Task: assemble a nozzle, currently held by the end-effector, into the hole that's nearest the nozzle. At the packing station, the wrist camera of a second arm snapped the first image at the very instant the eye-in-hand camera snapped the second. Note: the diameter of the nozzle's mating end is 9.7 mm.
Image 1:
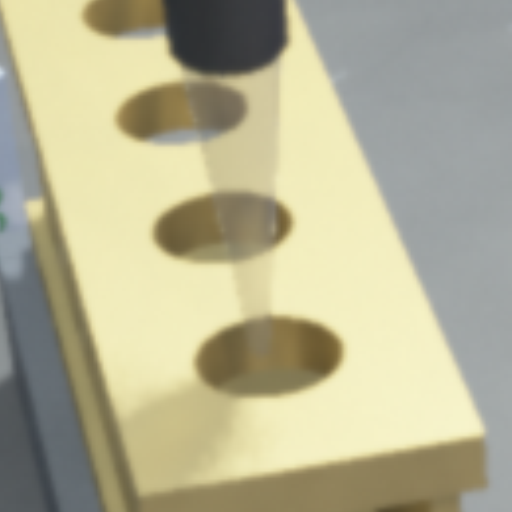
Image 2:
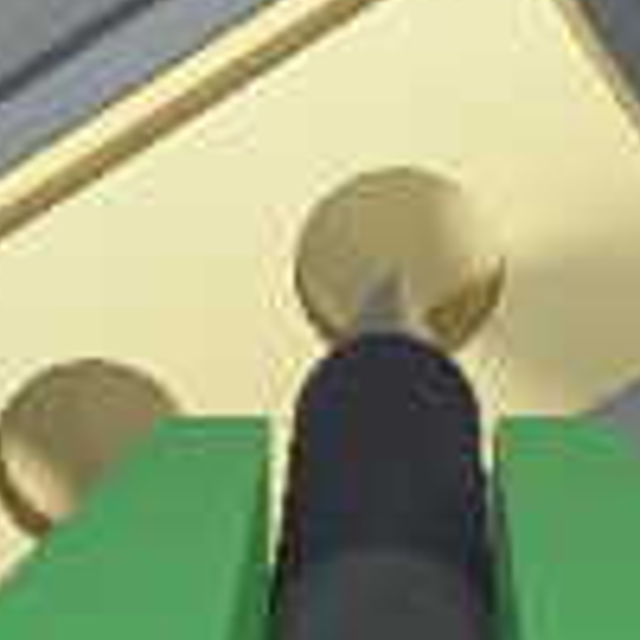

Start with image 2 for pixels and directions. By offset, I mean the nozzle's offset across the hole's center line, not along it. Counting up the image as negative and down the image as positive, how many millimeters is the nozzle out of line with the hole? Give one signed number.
+1.1 mm
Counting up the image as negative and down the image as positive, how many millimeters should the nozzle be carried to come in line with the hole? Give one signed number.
-1.1 mm
